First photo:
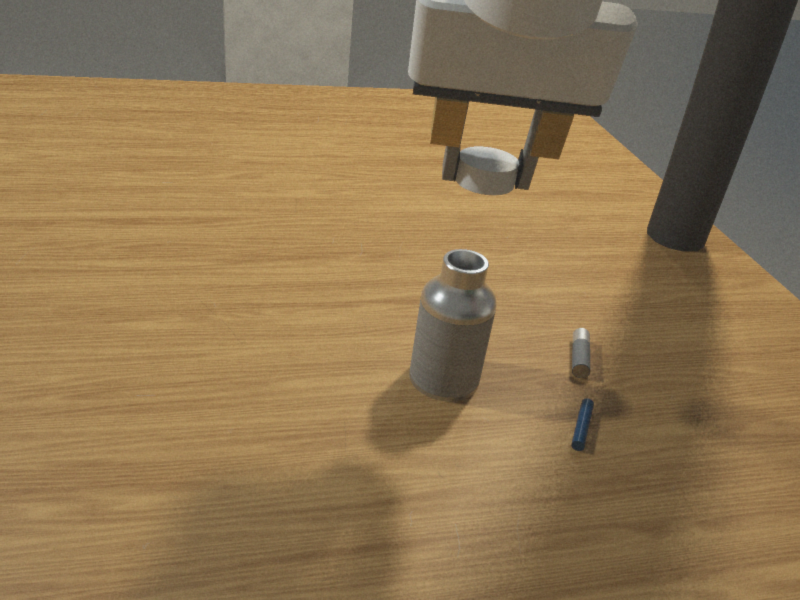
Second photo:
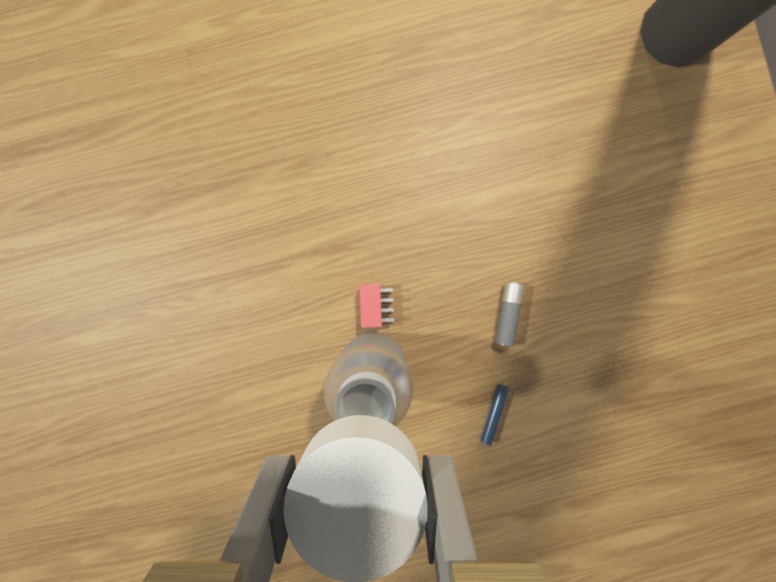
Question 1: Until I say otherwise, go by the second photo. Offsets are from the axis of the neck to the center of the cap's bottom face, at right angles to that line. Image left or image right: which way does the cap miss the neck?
Image right
